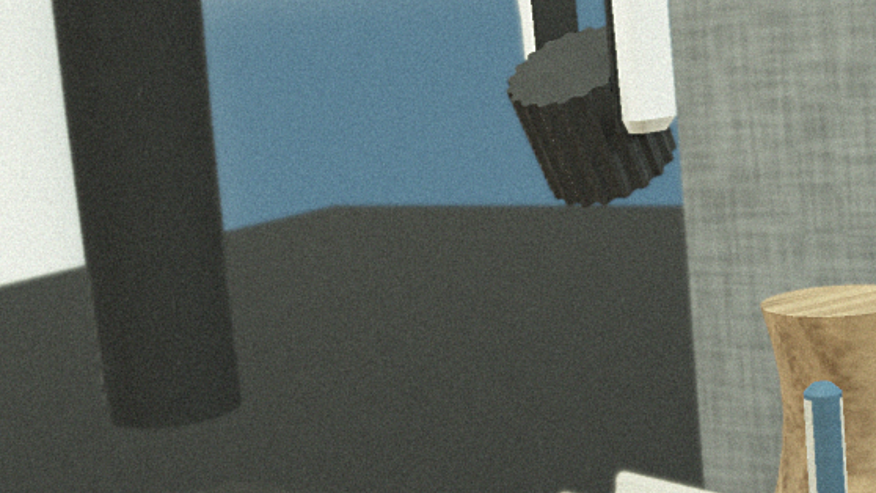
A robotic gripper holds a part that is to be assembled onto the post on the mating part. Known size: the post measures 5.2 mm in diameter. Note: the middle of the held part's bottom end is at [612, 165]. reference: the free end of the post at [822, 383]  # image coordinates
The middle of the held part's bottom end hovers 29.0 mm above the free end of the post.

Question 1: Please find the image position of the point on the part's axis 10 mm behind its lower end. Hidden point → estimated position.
[590, 114]

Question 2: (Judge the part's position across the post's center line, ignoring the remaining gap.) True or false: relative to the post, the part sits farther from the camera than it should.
True

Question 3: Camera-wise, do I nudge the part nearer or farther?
nearer

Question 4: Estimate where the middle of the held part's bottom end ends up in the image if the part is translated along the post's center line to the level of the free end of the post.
[627, 345]

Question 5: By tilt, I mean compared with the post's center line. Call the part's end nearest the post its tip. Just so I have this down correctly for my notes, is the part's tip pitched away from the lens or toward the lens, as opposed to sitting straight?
Away

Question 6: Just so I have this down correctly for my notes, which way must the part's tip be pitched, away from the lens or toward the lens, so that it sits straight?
Toward

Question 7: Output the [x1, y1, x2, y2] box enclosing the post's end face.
[811, 380, 832, 385]

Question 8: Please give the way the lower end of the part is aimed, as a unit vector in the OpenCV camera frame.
[0.41, 0.73, 0.54]

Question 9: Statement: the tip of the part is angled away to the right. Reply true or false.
true

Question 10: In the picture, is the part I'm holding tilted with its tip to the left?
No

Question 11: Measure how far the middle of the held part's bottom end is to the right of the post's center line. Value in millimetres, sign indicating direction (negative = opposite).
-27.9

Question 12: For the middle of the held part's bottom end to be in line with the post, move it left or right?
Right

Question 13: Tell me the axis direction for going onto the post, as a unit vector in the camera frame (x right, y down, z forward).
[0.11, 0.97, 0.20]
